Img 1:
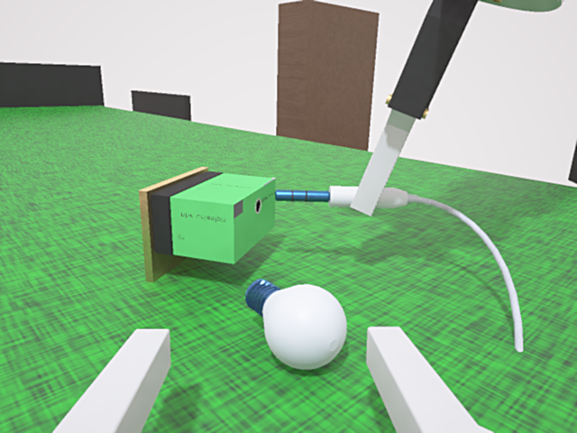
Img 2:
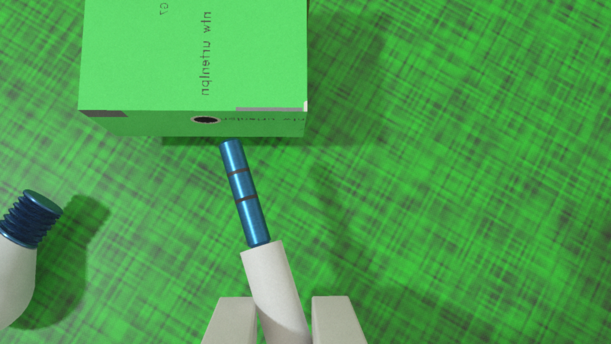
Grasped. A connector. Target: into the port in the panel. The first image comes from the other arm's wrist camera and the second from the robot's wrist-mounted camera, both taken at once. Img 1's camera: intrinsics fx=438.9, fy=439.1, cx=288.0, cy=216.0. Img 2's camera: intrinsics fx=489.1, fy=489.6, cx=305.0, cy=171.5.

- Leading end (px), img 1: (275, 195)
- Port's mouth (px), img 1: (258, 206)
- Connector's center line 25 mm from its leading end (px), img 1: (320, 196)
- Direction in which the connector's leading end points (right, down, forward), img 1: [-1.00, -0.02, -0.01]
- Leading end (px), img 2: (228, 140)
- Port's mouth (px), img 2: (205, 119)
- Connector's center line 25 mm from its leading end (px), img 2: (255, 228)
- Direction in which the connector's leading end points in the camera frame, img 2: [-0.30, -0.94, 0.14]
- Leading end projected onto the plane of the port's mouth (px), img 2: (229, 115)
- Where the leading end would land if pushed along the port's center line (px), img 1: (262, 194)
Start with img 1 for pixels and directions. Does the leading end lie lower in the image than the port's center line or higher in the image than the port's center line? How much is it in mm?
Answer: 7 mm higher
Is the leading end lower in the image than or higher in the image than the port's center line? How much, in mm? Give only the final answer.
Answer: 7 mm higher
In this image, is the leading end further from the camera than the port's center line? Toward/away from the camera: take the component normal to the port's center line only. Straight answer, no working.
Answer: Yes
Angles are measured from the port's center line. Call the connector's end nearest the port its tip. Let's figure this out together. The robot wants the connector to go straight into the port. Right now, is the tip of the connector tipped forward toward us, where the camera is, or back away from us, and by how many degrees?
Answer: Forward toward us, 16.7 degrees.
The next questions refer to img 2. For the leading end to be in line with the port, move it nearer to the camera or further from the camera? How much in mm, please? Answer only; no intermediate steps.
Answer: 6 mm further
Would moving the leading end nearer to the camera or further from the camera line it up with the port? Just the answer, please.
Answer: Further
